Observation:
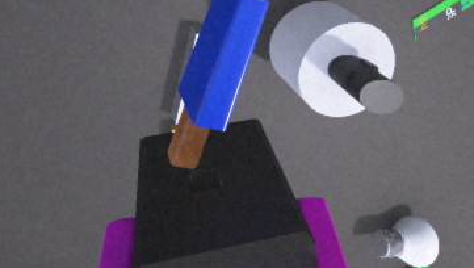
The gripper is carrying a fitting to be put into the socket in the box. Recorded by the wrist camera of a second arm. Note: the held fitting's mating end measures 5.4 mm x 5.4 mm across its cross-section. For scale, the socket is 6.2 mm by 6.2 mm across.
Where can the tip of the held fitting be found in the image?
(181, 160)

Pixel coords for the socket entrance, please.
(204, 179)

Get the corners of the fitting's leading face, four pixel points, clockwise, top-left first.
(166, 150), (191, 154), (197, 170), (170, 166)

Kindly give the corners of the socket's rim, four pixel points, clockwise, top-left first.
(187, 172), (217, 167), (222, 186), (189, 192)

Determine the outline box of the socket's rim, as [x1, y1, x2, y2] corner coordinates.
[187, 167, 222, 192]

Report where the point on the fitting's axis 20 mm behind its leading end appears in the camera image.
(215, 66)

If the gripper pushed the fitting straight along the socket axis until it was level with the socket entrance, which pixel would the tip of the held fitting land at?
(183, 176)

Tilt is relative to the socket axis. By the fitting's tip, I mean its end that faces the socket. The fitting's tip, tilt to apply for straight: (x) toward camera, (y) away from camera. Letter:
y

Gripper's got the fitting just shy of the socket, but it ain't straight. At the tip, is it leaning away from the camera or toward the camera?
Toward

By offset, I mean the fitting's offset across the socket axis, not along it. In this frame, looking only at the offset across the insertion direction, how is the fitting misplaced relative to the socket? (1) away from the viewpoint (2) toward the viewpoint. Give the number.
1

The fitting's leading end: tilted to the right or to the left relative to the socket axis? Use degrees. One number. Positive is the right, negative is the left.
-25

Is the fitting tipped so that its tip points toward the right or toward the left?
Its tip points toward the left.

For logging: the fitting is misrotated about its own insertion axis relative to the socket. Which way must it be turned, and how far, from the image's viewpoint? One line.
clockwise 8 degrees

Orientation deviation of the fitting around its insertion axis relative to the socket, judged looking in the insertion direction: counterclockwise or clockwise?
counterclockwise

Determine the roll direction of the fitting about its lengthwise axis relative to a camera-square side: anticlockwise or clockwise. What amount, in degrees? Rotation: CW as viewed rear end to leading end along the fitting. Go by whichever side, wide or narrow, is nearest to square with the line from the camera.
Anticlockwise, 22°
